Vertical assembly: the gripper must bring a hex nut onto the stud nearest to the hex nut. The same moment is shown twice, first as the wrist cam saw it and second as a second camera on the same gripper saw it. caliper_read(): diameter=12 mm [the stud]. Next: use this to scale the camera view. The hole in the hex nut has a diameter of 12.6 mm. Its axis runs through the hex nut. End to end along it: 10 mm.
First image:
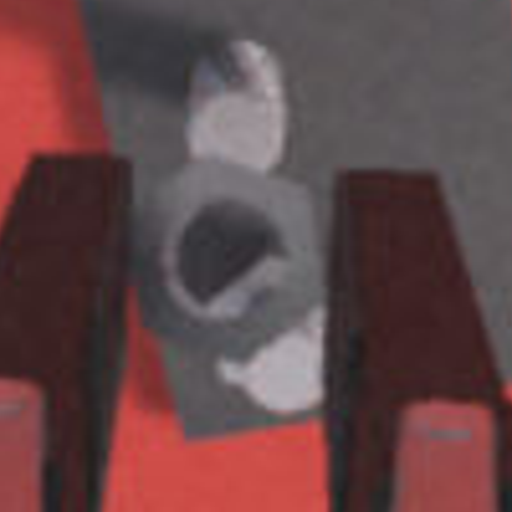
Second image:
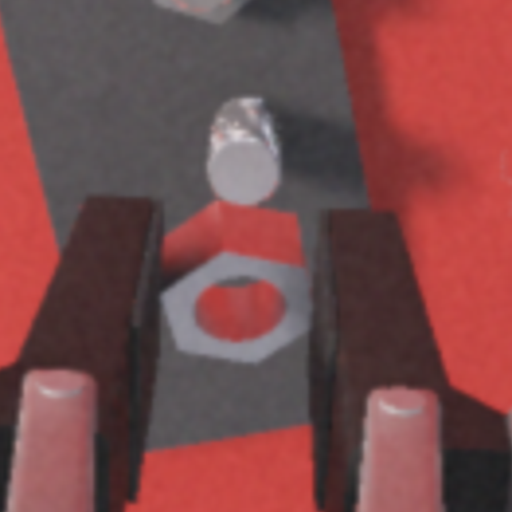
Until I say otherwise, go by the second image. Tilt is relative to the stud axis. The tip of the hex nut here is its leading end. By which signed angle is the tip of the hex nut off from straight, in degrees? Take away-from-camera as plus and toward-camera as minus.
-22°
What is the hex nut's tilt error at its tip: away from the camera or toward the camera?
The tip is off by 22° toward the camera.
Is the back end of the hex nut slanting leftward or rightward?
It slants rightward.
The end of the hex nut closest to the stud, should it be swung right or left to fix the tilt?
It should be swung right.
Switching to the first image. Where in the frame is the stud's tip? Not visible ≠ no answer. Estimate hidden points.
[234, 139]
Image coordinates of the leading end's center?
[235, 258]
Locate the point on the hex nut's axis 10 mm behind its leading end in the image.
[224, 259]
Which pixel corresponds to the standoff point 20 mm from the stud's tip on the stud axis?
[231, 198]
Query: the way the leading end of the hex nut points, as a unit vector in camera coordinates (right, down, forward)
[0.06, 0.03, 1.00]
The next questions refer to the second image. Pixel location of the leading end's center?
[234, 256]
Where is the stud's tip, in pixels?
[243, 172]
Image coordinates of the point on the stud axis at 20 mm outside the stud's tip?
[241, 217]
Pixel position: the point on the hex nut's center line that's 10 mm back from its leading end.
[239, 308]
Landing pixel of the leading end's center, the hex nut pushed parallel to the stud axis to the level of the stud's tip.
[239, 169]
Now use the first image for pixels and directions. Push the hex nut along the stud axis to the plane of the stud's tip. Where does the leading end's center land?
[240, 142]
